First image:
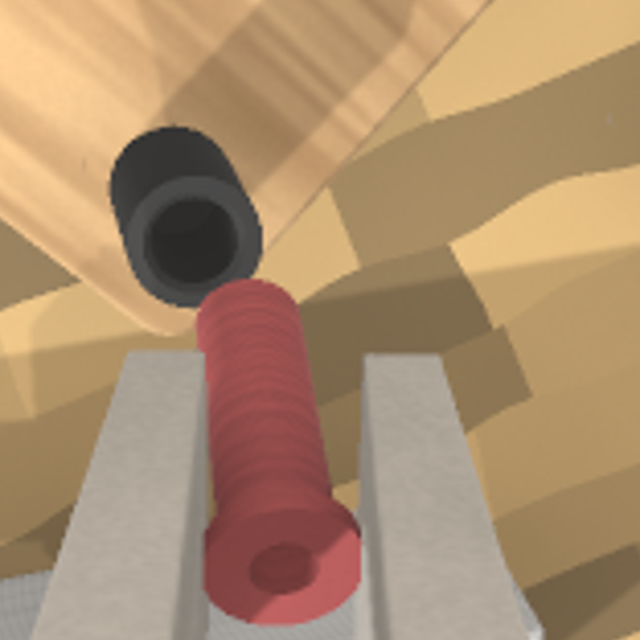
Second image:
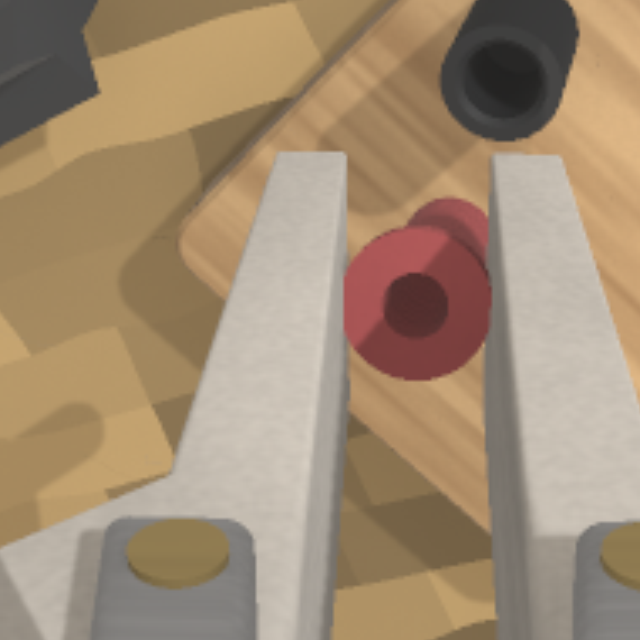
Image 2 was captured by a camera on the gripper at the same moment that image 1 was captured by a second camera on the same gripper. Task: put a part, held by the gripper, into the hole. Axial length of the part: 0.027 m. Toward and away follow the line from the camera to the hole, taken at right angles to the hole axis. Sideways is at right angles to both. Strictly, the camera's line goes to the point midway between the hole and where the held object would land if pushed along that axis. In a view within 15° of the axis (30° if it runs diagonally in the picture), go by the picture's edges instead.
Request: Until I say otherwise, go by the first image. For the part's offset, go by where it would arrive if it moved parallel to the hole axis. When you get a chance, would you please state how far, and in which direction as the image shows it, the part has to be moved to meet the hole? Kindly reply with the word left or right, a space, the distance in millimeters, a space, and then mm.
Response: left 1.5 mm
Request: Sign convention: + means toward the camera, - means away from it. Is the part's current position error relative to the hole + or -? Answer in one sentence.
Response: The error is +.
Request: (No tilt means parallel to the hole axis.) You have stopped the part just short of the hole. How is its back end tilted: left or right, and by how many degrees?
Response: Left, 9°
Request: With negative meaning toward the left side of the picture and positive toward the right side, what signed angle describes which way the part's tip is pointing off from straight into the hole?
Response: +9°
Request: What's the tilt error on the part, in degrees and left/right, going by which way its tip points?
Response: 9° right
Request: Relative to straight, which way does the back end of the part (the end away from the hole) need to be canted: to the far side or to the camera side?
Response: Camera side
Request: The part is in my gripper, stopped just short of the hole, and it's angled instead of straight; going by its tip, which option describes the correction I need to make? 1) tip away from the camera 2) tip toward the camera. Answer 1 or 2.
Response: 1
